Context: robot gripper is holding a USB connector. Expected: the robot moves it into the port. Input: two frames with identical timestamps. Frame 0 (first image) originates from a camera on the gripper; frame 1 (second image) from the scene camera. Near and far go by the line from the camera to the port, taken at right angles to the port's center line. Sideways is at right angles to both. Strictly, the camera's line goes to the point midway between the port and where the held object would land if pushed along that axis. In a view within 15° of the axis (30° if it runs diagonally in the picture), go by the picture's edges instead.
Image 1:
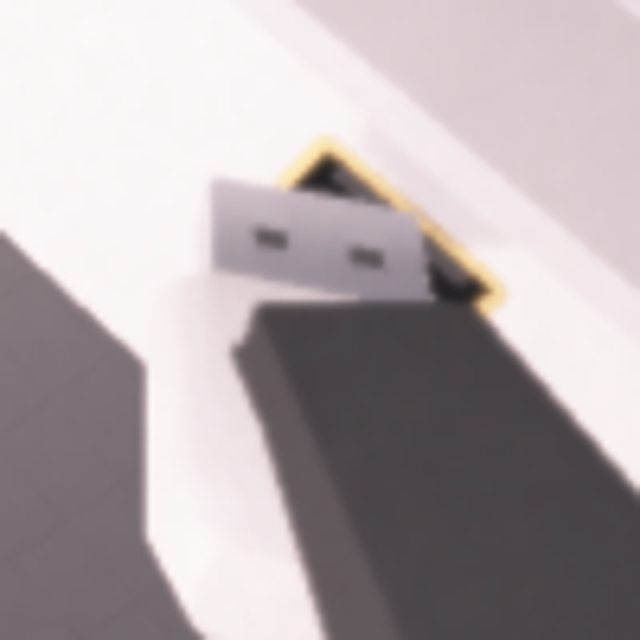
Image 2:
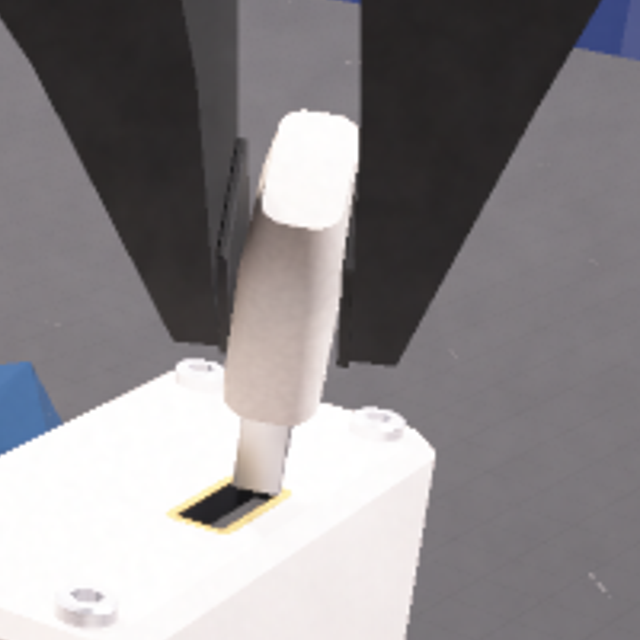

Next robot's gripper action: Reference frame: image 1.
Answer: Swing the USB connector's tail end 25.0° left and 11.9° to the far side, pivoting on its tip. Twist it 20.8° clockwise, as seen from its tail end. Move the USB connector 4.2 mm right and 0.9 mm to the far side. Then push it straight in.
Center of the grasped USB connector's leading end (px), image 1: [304, 220]
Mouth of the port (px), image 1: [387, 239]
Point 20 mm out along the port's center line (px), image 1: [237, 406]
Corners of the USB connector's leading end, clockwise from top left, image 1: [209, 171], [419, 211], [399, 270], [193, 230]
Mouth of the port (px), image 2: [230, 503]
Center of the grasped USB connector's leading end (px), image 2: [265, 443]
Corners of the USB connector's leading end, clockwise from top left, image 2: [251, 392], [300, 401], [280, 497], [230, 487]
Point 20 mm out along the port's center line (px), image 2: [257, 293]
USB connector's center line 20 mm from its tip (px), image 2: [291, 288]
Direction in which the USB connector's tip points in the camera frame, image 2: [0.03, 0.67, 0.74]
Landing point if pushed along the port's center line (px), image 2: [259, 493]
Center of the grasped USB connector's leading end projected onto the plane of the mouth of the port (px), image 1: [339, 183]
